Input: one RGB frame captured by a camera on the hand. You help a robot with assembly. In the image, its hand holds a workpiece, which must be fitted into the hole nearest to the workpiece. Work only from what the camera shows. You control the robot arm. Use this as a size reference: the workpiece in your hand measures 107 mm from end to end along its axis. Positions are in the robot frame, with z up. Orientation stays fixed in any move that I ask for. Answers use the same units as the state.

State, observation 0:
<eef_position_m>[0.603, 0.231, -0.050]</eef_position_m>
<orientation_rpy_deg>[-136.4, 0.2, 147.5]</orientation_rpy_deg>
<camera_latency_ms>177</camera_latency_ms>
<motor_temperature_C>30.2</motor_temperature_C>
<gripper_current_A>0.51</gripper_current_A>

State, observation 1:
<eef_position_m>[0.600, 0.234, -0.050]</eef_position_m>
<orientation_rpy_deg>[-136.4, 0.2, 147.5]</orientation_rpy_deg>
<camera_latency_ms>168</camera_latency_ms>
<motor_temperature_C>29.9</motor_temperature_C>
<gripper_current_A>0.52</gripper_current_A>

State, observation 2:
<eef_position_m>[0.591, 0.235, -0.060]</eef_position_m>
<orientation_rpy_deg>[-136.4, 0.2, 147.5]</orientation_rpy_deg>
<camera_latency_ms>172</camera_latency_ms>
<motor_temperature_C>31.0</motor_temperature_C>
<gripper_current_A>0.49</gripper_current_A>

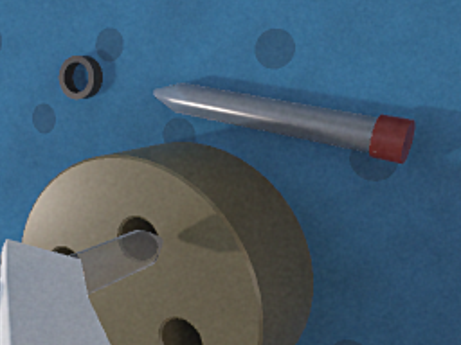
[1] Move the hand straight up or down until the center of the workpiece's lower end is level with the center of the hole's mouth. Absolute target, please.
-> [0.591, 0.235, -0.066]

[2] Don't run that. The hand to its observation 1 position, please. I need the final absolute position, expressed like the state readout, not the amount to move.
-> [0.600, 0.234, -0.050]

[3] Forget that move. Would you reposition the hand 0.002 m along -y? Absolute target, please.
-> [0.591, 0.233, -0.060]
